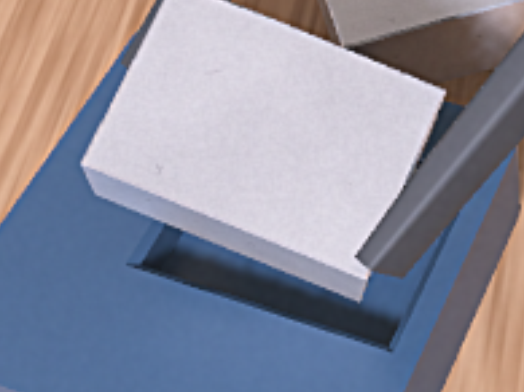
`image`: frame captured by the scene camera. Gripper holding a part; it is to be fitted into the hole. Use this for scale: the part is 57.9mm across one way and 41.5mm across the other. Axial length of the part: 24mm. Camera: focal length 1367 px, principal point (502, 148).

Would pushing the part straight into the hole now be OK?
No. Tilt the part's top 4.3° left and 21.8° away from the camera, pivoting on its lower end. Move the part 3.4 mm right and 5.1 mm toward the camera. Then slide it straight in.
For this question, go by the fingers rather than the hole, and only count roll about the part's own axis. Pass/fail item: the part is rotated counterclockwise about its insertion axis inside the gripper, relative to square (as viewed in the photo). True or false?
True
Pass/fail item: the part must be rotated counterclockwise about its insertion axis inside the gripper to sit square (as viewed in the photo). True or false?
False
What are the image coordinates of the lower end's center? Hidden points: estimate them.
(269, 160)
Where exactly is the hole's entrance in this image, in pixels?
(303, 220)
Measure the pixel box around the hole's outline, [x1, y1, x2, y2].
[137, 113, 464, 341]
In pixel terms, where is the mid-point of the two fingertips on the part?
(257, 166)
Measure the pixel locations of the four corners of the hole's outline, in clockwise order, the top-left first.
(228, 113), (464, 182), (387, 341), (137, 259)
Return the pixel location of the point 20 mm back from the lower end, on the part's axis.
(269, 131)
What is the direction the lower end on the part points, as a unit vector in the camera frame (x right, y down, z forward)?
[-0.16, 0.29, 0.95]
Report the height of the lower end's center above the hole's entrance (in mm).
17.5 mm
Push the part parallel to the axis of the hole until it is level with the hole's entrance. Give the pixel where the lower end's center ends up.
(283, 206)
